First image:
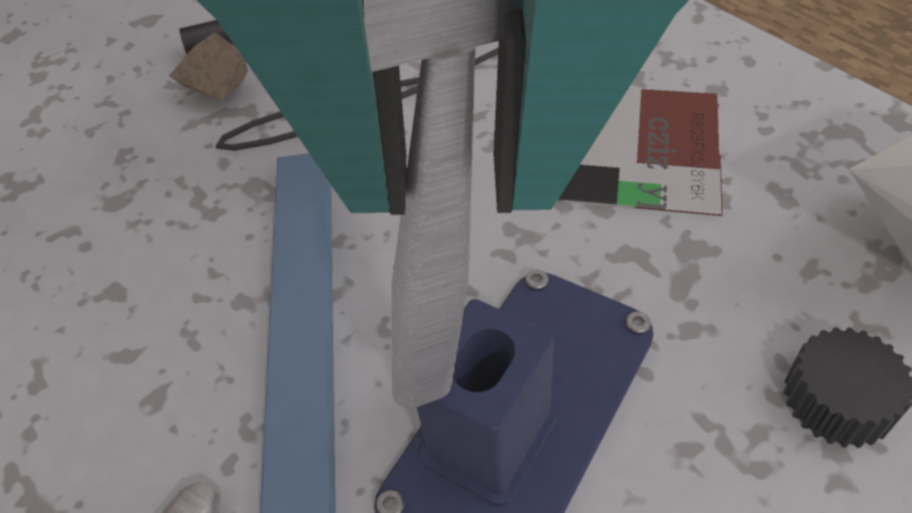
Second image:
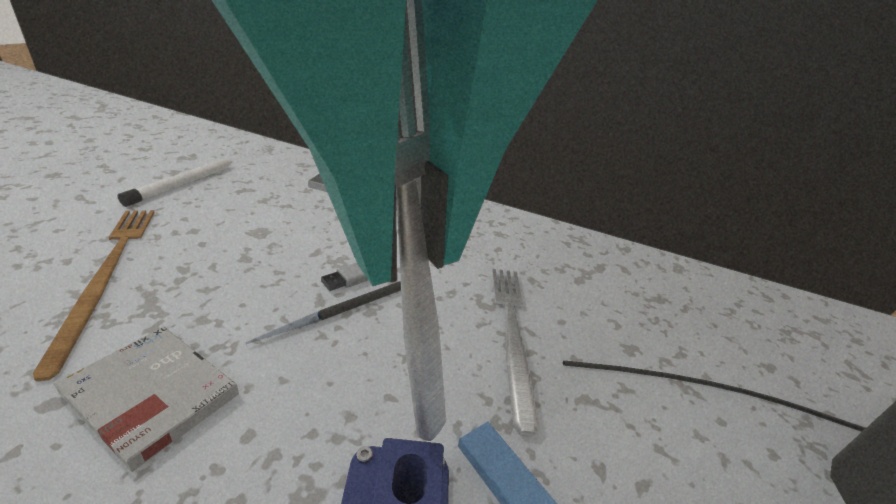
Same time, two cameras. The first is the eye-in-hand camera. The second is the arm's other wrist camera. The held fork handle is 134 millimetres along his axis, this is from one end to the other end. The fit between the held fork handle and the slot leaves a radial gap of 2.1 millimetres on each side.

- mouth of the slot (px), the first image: (483, 359)
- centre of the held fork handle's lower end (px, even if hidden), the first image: (421, 394)
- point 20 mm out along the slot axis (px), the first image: (479, 308)
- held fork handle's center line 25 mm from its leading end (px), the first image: (425, 343)
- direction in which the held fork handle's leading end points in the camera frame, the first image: [-0.07, 0.52, 0.85]
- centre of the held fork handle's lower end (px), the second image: (432, 432)
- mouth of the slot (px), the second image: (410, 477)
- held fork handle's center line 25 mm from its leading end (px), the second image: (427, 384)
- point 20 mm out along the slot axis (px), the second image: (415, 442)
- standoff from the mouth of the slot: 3 mm
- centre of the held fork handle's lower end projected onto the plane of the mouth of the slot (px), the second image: (431, 437)
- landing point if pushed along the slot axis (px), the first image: (422, 402)
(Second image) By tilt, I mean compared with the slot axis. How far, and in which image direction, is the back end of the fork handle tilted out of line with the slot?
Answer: 10° to the left
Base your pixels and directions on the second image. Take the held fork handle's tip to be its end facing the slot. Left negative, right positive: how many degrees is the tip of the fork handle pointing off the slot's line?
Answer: 10°
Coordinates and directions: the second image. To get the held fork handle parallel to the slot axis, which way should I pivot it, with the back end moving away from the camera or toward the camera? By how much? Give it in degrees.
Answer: 1° toward
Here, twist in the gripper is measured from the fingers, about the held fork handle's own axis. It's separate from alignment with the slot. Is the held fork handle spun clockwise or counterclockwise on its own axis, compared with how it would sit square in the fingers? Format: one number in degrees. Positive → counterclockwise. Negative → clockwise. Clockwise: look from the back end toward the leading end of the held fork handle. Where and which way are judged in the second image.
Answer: 21
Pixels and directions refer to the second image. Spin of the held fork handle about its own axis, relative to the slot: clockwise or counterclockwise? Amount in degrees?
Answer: 36° clockwise
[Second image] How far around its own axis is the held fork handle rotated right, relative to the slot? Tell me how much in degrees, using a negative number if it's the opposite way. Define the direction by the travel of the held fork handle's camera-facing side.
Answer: -36
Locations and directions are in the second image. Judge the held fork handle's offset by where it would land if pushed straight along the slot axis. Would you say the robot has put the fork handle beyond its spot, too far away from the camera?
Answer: Yes
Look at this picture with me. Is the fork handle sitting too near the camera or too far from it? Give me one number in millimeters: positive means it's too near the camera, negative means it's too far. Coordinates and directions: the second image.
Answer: -16 mm
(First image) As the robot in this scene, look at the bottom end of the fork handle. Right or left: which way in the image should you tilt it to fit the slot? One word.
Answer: right
